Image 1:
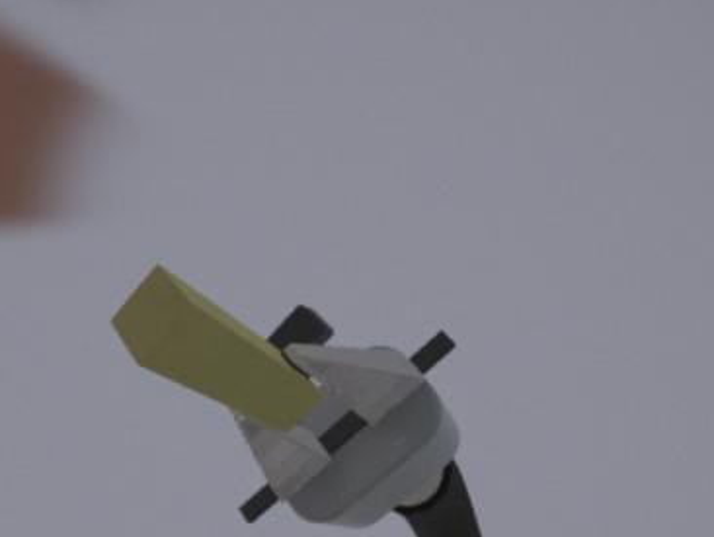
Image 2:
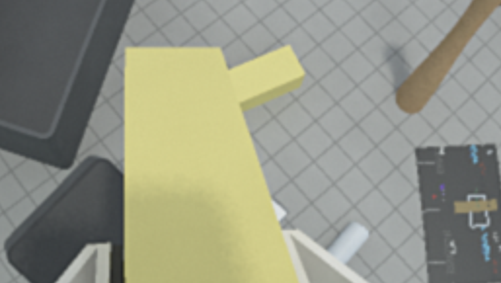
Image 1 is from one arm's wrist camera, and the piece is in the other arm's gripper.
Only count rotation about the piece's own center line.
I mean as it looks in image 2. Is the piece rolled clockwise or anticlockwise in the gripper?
clockwise

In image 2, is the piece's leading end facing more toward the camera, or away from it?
away
